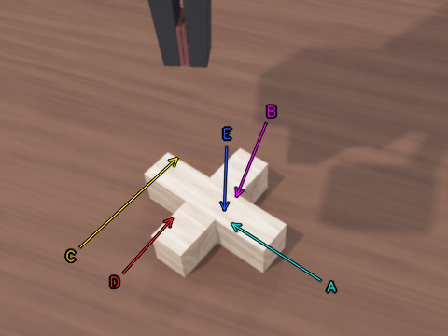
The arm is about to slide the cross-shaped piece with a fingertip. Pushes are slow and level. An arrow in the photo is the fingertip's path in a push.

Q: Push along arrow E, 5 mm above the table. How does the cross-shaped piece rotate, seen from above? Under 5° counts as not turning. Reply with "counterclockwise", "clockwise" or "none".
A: clockwise
